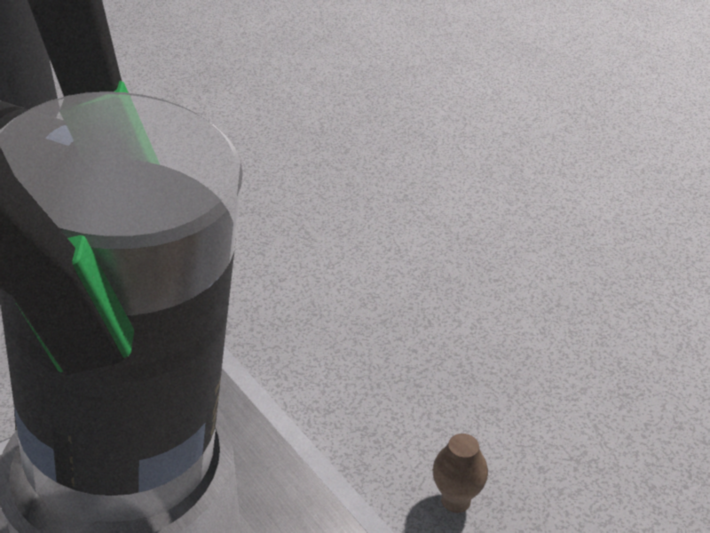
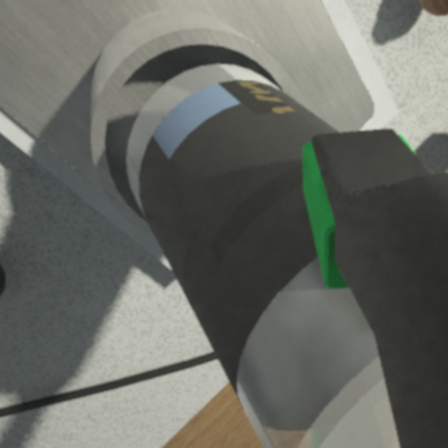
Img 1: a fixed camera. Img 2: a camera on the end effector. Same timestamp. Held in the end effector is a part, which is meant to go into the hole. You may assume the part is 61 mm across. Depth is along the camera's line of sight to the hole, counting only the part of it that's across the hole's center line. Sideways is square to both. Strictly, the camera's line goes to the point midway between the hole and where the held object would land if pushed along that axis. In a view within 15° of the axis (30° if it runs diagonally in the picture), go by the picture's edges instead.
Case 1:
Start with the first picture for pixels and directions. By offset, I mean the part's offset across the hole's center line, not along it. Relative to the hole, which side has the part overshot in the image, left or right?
Right
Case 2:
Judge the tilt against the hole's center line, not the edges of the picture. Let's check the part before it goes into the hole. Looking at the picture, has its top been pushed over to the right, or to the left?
Right
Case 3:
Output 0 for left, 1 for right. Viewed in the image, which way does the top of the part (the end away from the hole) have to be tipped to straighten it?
0
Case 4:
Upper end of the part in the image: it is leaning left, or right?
right
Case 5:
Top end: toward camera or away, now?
toward
